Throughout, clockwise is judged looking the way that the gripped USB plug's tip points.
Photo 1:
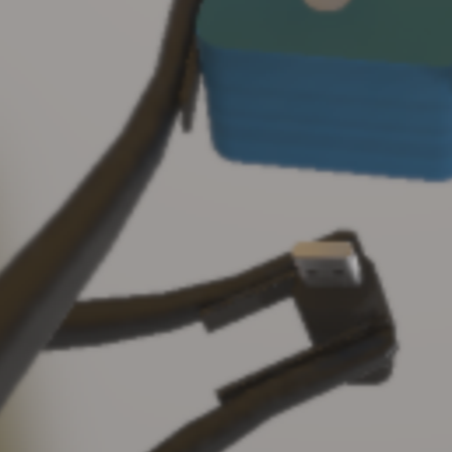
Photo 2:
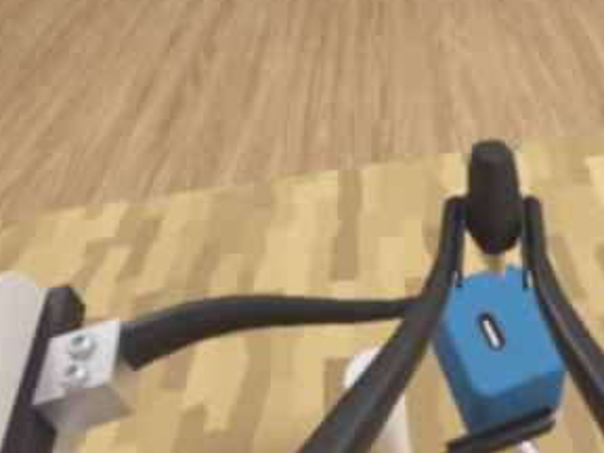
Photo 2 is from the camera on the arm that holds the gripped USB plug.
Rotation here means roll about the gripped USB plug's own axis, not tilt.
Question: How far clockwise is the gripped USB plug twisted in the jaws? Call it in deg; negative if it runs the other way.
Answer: -26
